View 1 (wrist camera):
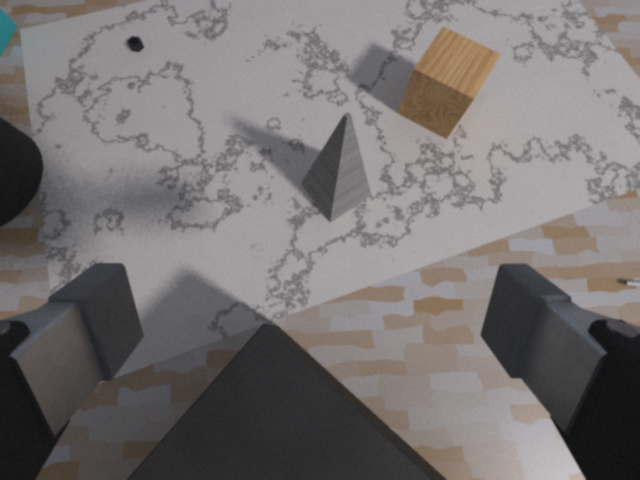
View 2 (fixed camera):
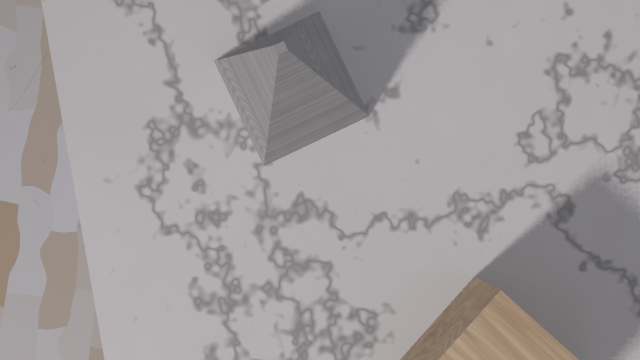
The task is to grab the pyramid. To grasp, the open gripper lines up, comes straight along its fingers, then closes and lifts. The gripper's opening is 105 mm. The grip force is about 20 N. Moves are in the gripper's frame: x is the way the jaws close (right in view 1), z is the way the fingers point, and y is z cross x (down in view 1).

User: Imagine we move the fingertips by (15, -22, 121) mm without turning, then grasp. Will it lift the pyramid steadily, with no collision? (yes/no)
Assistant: no

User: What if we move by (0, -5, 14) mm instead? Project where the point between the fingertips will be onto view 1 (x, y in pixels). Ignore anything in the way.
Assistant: (314, 266)

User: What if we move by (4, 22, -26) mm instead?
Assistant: (328, 436)

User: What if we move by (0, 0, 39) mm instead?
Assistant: (314, 246)

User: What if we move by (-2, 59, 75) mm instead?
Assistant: (310, 311)

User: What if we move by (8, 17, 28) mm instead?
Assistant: (333, 296)

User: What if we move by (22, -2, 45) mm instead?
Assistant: (366, 237)

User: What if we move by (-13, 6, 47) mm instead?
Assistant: (285, 252)

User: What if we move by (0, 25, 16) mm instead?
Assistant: (313, 333)
